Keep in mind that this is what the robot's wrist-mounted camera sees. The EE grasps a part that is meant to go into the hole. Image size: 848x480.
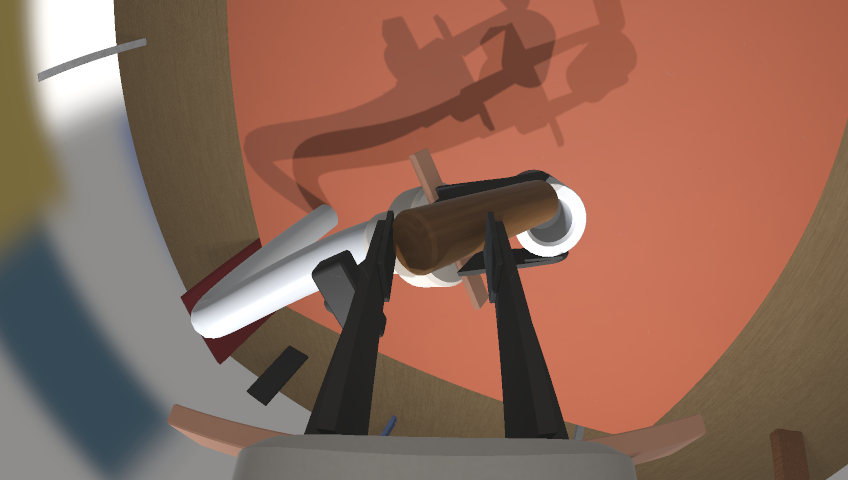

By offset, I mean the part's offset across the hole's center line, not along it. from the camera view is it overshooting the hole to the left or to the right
to the left

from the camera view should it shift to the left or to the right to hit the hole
to the right

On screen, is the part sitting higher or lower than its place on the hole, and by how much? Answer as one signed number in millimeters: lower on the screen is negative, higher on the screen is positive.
+15.1 mm

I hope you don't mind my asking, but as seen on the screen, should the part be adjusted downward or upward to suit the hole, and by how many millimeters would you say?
Downward, 15.1 mm

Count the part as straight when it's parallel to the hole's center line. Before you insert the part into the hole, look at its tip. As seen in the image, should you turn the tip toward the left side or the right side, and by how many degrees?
The left side, 39 degrees
